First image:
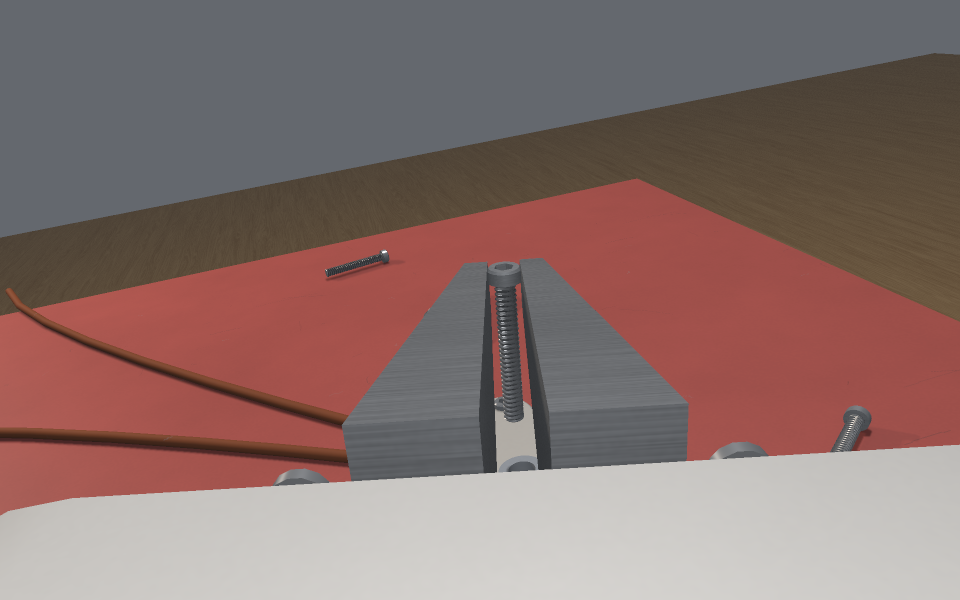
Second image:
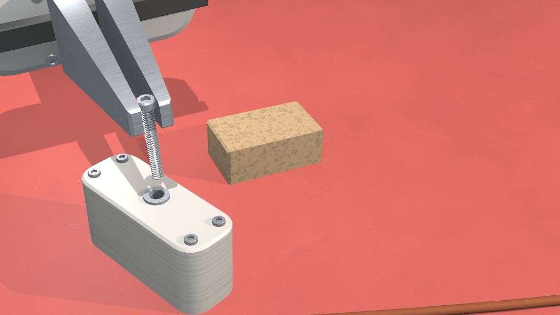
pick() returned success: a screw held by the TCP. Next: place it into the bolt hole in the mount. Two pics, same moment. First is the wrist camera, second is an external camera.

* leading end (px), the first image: [514, 417]
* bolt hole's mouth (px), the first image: [521, 469]
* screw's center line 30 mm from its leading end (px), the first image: [504, 271]
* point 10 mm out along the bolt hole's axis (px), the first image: [515, 425]
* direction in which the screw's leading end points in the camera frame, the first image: [0.08, 0.92, 0.39]
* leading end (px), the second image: [158, 176]
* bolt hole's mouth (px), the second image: [156, 194]
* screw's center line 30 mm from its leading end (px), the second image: [145, 101]
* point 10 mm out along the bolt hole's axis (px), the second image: [154, 171]
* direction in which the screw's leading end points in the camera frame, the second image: [0.02, 0.79, 0.61]
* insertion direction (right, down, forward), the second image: [-0.04, 0.81, 0.58]
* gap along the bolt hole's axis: 9.9 mm
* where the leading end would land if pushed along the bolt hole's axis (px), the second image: [159, 199]
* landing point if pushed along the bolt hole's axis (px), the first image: [520, 460]
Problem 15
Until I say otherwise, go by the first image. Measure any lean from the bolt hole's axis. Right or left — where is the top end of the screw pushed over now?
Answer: It is pushed over to the right.
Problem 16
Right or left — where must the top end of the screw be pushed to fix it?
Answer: It must be pushed to the left.
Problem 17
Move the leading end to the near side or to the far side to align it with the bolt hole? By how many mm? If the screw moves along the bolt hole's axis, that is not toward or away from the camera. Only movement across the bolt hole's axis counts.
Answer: near side, 3.2 mm
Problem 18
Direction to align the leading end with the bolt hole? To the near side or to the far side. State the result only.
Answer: near side
